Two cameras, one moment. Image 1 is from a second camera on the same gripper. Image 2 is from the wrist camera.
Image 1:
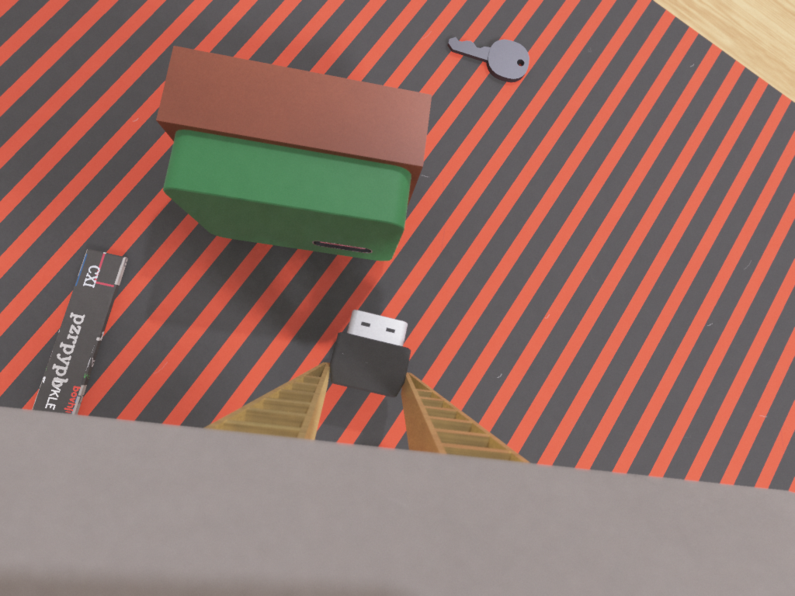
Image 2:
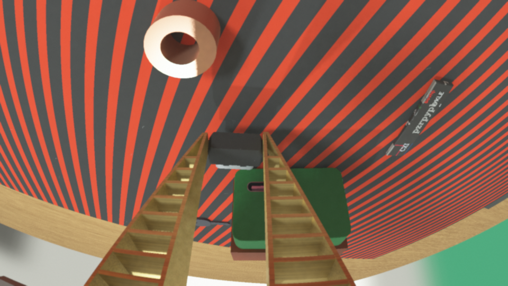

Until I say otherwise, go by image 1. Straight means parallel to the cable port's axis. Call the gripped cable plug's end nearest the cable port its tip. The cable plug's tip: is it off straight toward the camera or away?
Away, by 9°.

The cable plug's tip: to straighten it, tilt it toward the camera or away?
Toward, by 9°.

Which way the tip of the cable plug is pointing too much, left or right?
It points too much to the right.

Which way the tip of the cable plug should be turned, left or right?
It should be turned to the left.

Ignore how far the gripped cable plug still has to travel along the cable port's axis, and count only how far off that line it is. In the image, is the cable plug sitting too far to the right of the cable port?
Yes

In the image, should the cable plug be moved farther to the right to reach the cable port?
No
